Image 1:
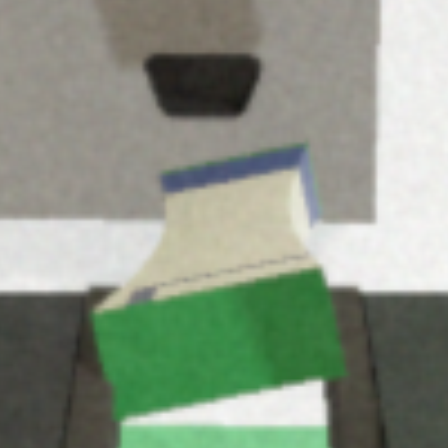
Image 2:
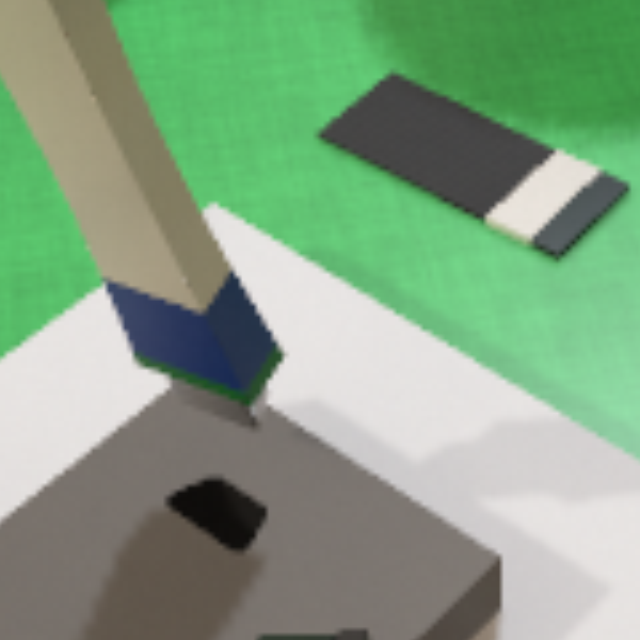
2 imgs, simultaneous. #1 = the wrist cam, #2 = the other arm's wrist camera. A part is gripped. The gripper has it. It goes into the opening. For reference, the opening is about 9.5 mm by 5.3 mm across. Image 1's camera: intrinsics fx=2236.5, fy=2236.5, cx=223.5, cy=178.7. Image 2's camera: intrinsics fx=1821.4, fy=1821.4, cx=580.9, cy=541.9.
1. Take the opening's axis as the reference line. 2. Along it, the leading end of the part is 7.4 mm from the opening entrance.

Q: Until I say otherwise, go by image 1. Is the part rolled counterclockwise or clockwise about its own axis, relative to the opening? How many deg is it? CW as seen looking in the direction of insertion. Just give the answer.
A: counterclockwise, 12°
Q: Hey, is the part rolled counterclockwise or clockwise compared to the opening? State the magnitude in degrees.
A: counterclockwise, 12°
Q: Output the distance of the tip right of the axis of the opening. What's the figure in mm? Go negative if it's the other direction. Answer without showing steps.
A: 4
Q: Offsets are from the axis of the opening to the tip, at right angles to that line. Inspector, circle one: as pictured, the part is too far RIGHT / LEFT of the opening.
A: Right
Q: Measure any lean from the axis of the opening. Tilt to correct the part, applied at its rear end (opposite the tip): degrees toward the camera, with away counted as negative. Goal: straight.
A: -12°
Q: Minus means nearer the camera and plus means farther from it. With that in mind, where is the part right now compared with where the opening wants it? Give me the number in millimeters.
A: +5 mm
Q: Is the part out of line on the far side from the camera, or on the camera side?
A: On the far side from the camera, 5 mm.
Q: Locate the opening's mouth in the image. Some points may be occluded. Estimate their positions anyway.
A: (203, 86)
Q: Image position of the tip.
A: (241, 183)
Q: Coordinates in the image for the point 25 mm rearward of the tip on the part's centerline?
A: (235, 228)
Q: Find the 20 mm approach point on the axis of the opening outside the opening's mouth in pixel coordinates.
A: (192, 163)
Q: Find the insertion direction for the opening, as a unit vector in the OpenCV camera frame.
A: [0.03, -0.31, 0.95]
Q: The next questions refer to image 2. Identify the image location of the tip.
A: (230, 398)
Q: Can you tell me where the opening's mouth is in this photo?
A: (222, 510)
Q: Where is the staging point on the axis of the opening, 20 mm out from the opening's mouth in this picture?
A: (187, 351)
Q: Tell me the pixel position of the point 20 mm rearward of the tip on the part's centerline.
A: (158, 255)
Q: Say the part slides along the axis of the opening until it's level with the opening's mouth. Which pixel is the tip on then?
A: (241, 453)
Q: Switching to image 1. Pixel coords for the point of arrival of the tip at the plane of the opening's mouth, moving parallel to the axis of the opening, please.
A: (243, 154)
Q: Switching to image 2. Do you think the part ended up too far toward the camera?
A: No
